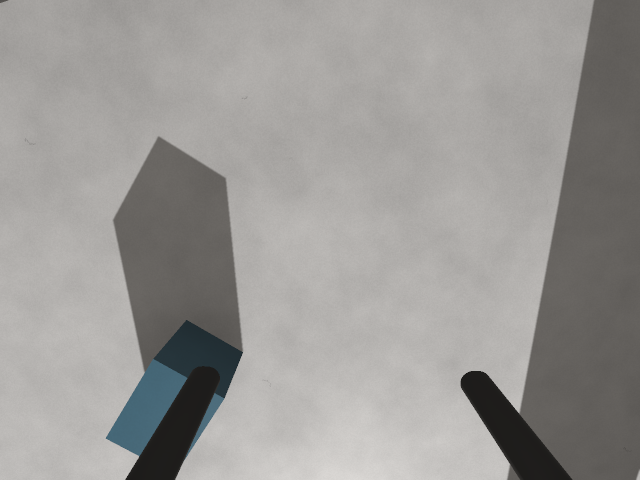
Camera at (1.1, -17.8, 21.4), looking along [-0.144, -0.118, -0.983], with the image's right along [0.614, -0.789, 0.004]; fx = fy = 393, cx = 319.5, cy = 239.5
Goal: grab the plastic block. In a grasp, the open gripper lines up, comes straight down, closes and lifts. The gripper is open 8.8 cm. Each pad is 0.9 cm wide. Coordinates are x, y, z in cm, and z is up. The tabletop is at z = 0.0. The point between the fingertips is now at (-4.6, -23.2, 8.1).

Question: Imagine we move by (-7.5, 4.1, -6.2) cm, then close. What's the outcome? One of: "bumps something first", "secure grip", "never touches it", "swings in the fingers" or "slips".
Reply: secure grip
